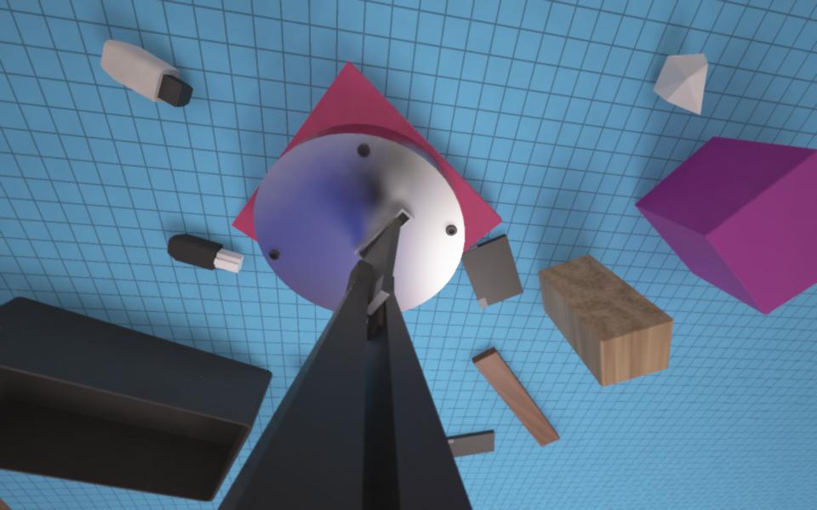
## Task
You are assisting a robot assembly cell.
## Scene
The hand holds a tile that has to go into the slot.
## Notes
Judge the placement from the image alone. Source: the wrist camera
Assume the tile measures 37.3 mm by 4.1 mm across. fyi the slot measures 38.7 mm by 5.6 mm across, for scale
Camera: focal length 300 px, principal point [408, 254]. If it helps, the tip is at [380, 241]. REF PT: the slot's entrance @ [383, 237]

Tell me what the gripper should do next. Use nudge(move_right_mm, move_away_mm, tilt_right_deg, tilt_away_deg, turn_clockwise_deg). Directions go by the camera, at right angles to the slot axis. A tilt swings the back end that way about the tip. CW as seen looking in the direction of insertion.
nudge(0.9, -1.2, 2, -4, 10)
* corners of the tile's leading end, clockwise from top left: [395, 217], [401, 221], [368, 263], [362, 260]
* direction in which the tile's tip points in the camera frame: [0.06, -0.60, 0.80]
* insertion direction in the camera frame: [0.01, -0.55, 0.83]
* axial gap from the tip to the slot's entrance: 3 mm
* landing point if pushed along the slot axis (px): [381, 239]
